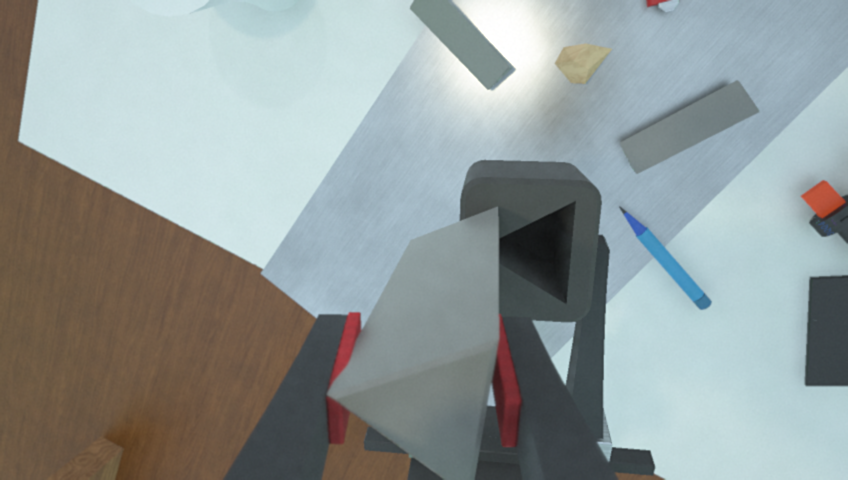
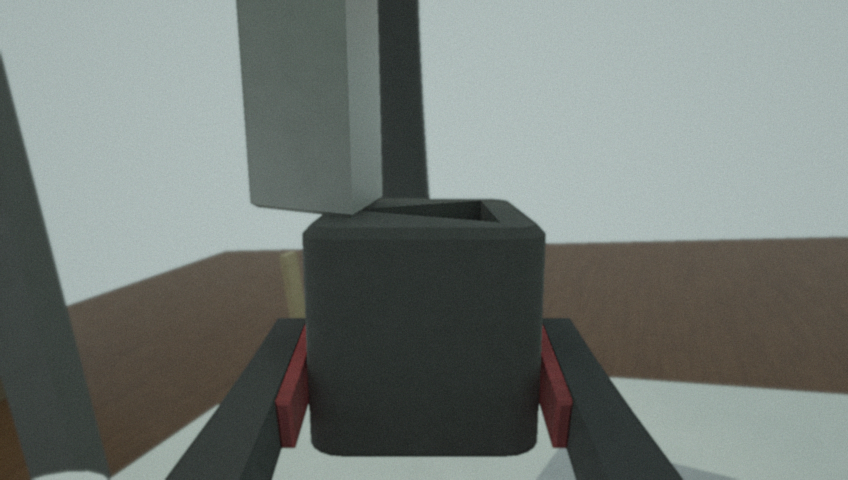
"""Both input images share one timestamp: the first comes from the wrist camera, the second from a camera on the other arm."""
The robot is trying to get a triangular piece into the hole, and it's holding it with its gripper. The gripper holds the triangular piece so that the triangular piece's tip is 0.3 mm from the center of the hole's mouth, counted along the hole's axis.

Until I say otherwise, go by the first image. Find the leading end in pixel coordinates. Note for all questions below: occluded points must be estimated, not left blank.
(464, 247)
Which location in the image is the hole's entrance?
(539, 252)
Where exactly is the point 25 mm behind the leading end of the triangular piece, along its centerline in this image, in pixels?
(458, 276)
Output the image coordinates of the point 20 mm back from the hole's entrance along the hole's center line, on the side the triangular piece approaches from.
(545, 276)
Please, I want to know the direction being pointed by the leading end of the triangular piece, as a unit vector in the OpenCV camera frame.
[0.13, -0.28, 0.95]
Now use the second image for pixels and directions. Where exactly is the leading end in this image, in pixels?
(329, 207)
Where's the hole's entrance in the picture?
(442, 209)
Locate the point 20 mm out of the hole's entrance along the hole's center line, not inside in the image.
(442, 100)
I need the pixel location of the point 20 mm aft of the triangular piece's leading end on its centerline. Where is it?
(324, 99)
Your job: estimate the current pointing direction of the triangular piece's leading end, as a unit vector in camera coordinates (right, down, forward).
[0.01, 0.98, 0.19]
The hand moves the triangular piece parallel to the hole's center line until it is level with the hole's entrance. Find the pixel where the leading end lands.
(329, 209)
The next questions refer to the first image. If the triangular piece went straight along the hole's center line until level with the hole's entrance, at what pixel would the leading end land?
(464, 246)
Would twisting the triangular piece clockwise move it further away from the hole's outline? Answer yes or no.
Yes
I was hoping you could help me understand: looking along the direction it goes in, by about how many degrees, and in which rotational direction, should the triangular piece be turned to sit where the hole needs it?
6° counterclockwise
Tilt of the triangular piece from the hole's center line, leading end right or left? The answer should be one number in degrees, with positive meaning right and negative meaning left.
1
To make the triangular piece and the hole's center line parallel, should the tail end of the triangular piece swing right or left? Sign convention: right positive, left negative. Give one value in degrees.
1
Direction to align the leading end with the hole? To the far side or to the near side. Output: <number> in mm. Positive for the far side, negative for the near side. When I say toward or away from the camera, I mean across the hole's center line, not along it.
2.9
